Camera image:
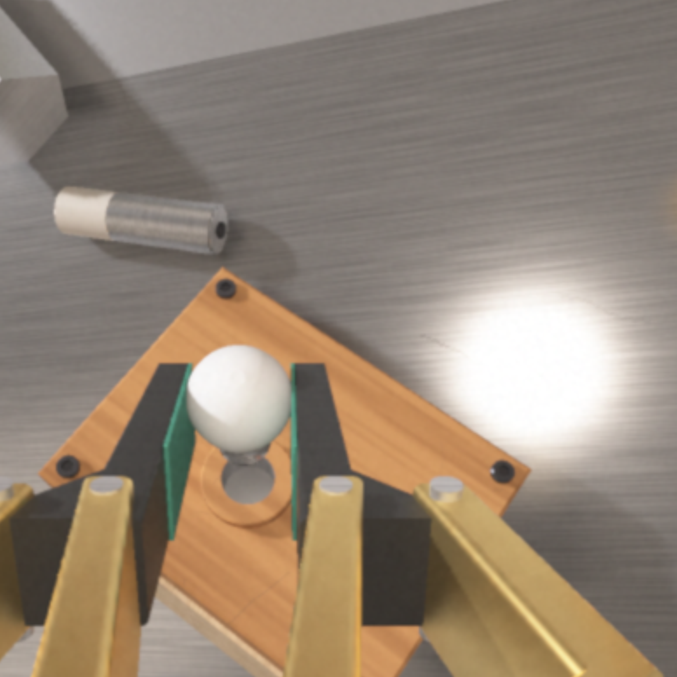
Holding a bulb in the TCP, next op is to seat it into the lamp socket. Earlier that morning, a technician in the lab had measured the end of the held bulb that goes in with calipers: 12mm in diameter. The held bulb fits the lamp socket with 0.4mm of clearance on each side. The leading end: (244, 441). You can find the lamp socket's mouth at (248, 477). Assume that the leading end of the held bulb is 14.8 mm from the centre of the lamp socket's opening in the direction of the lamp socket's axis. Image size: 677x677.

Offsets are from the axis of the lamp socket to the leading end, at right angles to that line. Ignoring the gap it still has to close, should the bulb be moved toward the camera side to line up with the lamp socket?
Yes
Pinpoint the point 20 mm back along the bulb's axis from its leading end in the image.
(240, 408)
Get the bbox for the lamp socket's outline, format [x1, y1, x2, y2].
[220, 451, 275, 504]
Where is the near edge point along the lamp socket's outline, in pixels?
(251, 504)
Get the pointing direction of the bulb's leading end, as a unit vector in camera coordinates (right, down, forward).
[-0.01, 0.40, 0.91]
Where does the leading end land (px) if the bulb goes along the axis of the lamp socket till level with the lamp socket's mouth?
(247, 462)
